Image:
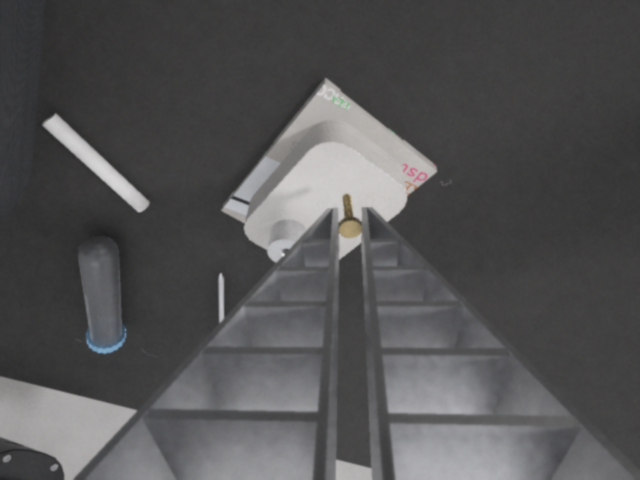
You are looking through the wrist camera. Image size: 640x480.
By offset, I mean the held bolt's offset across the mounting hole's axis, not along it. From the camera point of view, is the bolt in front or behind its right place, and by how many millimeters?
In front, 31.1 mm
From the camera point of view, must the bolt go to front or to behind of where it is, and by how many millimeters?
To behind, 31.1 mm
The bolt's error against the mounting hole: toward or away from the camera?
Toward
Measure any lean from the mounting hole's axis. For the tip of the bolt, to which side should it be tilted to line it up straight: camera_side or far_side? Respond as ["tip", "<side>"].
["tip", "camera_side"]
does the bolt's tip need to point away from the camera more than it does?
no
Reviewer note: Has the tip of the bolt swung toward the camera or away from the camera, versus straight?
The tip has swung 3° away from the camera.
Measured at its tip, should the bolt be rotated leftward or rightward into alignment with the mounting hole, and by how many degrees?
Rightward, 3°
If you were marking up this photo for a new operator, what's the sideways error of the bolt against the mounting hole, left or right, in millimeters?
Right, 20.0 mm
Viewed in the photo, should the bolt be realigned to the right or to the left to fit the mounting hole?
Left
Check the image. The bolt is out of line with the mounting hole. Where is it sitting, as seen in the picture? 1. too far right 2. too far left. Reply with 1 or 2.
1
